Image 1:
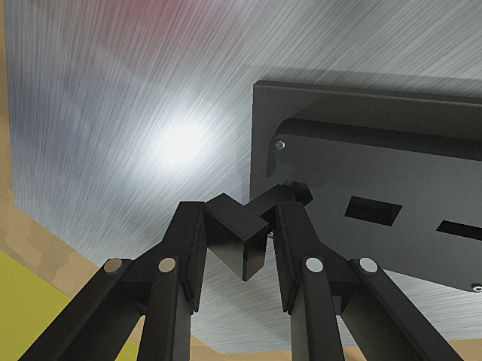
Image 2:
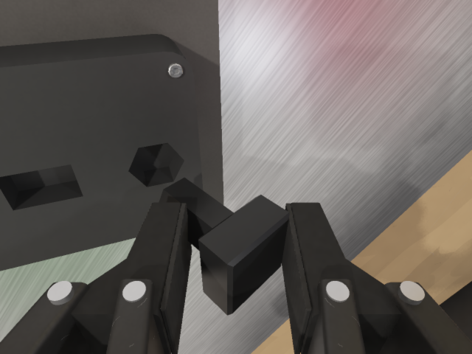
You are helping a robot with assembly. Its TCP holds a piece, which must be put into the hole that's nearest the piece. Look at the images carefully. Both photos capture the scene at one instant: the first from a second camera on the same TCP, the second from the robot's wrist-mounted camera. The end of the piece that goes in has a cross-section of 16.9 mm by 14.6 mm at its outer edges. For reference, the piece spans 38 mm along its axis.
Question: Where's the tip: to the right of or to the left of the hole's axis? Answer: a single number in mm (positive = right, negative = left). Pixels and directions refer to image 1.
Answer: -3.8
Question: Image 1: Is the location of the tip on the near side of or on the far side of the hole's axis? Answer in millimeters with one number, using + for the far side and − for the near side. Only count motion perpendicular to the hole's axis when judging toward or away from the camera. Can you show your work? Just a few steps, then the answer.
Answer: Image 1: tip at (284, 199), hole at (294, 194)
Image 2: tip at (175, 198), hole at (157, 165)
Let g be the gap along the axis, d the offset away from image 1's camera, and s the offset to the right in image 1
s ≈ -3.8 mm
In image 1 it looks 3.3 mm out along the axis: 0.62 g + 0.79 d + 0.02 s = 3.3
In image 2 it looks 12.1 mm out along the axis: 0.57 g - 0.81 d - 0.12 s = 12.1
Solving: g = 12.5 mm, d = -5.6 mm
Answer: -5.6
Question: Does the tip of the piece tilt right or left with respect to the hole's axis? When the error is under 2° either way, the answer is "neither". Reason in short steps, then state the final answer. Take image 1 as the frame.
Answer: Tip at (284, 199)
30 mm back along its center line: (238, 233)
If it were straight, that would be at (269, 249)
The difference has a component of 35.2 px left
At about 2.65 px/mm, that's 35.2 / 2.65 = 13.3 mm
Its back end leans asin(13.3 / 30) = 26° that way, so its tip points right
Answer: Right
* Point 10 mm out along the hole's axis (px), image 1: (291, 207)
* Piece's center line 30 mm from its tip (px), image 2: (239, 249)
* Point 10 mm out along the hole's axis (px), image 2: (161, 182)
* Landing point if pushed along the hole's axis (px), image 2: (168, 176)
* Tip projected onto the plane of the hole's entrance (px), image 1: (289, 184)
